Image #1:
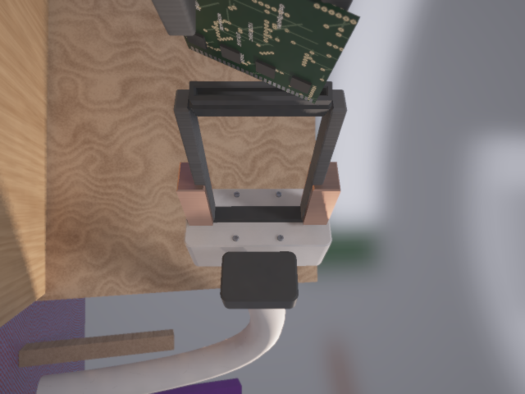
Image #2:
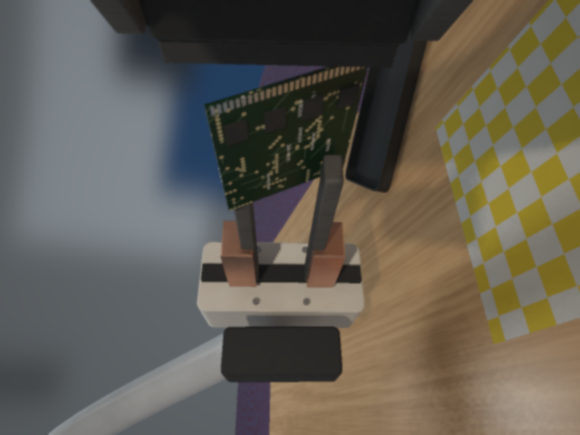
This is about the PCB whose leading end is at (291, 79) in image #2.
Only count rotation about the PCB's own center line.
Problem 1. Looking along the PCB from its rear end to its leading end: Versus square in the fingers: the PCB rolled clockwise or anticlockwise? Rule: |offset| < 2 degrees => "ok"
Clockwise
